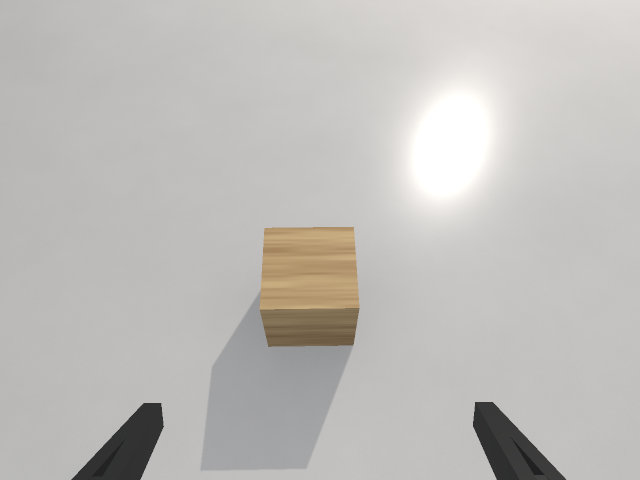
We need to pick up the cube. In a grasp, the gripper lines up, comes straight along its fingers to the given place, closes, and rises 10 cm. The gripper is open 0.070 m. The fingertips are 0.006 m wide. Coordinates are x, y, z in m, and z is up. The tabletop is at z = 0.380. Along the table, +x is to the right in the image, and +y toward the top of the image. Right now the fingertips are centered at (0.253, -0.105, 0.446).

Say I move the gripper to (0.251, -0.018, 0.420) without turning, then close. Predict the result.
The fingers miss it, and close on air.

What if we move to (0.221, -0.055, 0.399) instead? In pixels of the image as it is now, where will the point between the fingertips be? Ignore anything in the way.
(232, 303)

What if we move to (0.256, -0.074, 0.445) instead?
(330, 294)
